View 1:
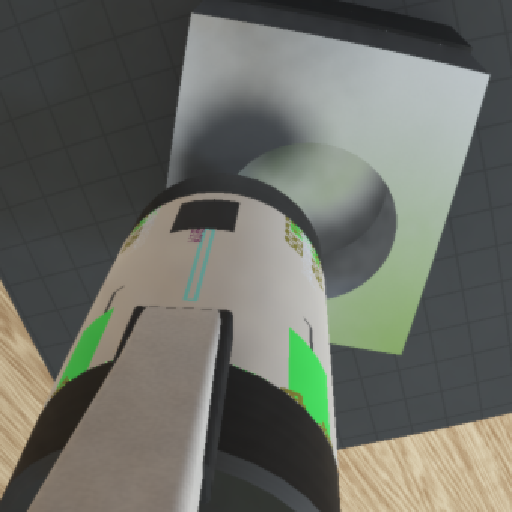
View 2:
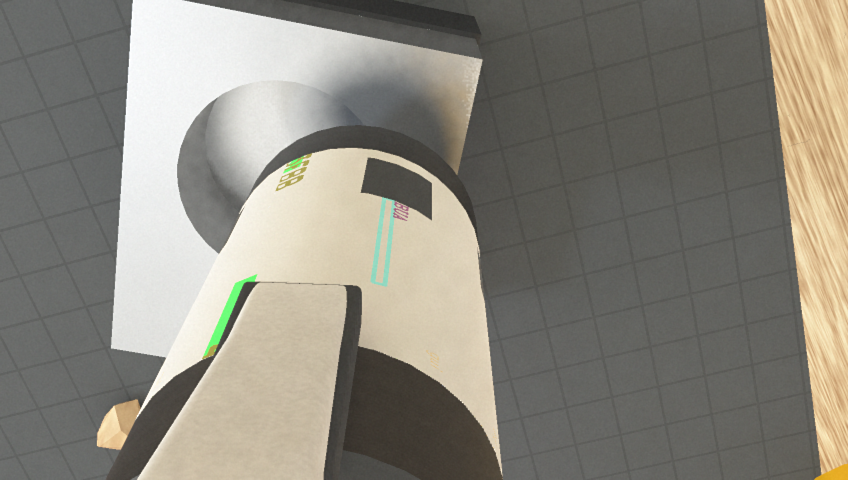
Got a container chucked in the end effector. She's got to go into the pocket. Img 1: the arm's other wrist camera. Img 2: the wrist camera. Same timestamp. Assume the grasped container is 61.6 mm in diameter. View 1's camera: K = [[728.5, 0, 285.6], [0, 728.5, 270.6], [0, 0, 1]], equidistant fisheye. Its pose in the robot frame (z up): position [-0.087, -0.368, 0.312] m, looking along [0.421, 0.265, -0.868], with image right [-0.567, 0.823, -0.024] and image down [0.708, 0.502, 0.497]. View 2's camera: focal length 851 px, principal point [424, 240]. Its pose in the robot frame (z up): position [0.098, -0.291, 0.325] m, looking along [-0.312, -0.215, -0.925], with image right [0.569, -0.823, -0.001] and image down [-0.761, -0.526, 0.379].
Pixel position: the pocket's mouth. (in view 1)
[308, 225]

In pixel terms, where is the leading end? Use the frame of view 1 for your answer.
[224, 264]

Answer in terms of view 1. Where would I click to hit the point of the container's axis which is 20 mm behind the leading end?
[218, 294]

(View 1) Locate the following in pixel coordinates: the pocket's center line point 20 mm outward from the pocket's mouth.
[308, 252]

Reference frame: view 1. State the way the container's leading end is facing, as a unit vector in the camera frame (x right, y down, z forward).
[0.01, -0.44, 0.90]

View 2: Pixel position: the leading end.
[361, 232]

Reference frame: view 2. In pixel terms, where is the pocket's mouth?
[281, 183]

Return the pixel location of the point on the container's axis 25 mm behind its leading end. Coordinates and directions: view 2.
[353, 277]

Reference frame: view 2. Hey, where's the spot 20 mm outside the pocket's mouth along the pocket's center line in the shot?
[270, 206]

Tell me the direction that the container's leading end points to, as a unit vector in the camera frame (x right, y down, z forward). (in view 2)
[0.01, -0.44, 0.90]

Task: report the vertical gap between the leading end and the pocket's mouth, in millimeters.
33 mm

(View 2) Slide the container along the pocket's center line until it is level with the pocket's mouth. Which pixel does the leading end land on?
[368, 192]

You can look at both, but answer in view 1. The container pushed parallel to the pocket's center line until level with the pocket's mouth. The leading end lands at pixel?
[233, 218]

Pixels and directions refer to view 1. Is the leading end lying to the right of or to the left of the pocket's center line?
Left

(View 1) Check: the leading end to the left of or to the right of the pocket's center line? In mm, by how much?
Left, 27 mm

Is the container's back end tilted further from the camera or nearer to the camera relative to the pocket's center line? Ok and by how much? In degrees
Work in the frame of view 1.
Nearer, 3.8°

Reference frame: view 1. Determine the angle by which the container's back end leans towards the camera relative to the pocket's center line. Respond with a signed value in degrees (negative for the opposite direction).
3.8

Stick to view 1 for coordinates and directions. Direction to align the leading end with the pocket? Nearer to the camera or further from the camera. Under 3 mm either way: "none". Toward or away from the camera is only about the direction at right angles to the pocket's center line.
none

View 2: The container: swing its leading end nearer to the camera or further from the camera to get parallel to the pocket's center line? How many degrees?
Further, 3.8°
